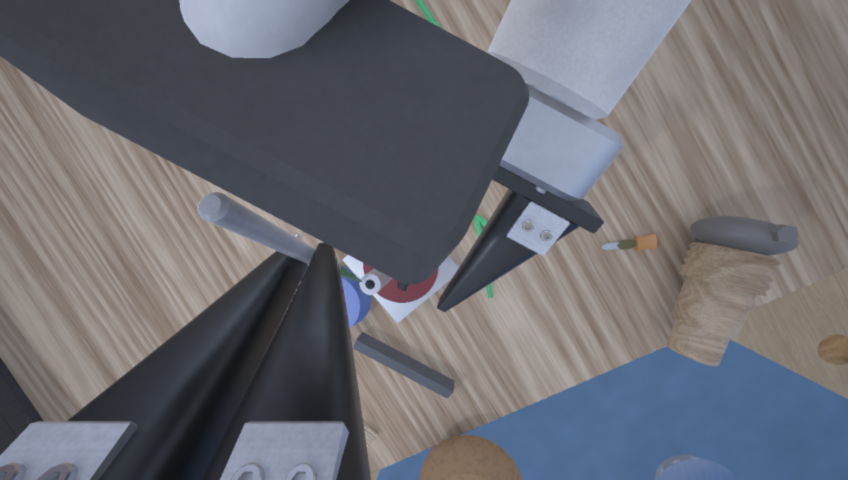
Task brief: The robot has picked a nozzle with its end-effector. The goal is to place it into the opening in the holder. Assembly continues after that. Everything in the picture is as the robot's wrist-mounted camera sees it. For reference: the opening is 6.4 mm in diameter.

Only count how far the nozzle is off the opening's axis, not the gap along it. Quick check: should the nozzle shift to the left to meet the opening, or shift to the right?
It should shift to the right.
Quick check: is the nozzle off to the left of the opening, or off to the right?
It's off to the left.
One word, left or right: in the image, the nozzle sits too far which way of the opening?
left
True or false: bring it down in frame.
True
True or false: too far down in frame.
False
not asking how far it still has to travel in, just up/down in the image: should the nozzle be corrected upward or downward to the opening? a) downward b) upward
a
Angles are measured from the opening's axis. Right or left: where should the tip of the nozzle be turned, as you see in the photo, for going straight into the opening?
right
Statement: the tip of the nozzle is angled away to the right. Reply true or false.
false
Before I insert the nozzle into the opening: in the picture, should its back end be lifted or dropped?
Dropped
